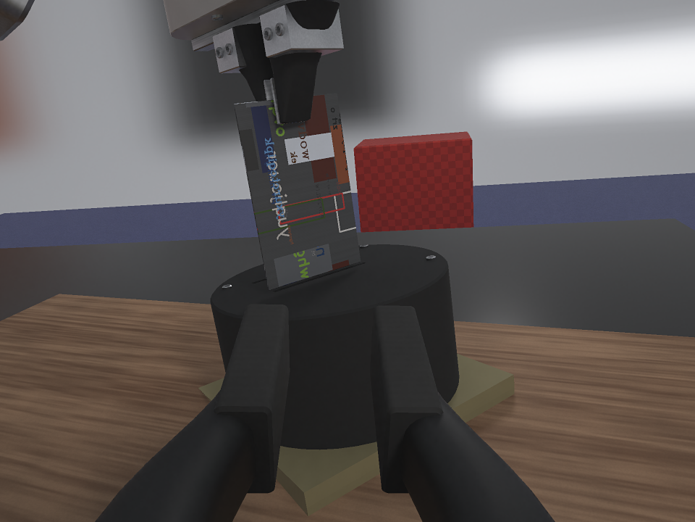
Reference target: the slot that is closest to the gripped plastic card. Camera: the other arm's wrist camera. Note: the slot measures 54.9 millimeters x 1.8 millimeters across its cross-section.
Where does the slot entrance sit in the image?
(321, 276)
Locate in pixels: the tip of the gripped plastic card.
(316, 275)
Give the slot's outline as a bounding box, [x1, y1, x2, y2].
[274, 262, 363, 291]
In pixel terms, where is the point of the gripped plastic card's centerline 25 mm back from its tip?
(309, 226)
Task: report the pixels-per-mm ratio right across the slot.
1.9
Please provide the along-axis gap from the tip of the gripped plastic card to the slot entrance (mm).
3
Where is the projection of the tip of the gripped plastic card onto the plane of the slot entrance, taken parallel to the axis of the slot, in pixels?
(317, 281)
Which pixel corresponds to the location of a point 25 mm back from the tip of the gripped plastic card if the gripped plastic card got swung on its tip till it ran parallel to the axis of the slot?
(309, 226)
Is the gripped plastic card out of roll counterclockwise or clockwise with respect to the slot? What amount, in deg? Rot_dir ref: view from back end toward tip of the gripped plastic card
1° clockwise
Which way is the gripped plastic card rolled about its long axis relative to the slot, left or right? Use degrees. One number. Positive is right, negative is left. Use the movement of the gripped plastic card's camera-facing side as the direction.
-1
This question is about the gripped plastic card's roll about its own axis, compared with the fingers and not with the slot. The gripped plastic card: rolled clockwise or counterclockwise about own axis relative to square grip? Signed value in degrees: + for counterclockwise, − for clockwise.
-11
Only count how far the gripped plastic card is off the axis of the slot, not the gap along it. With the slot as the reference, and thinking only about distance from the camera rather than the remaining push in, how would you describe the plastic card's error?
Closer to the camera than the target
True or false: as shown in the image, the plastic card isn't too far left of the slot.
False
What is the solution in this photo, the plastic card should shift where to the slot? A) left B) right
B
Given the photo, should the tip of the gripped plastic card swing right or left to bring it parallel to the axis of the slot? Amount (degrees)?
0°
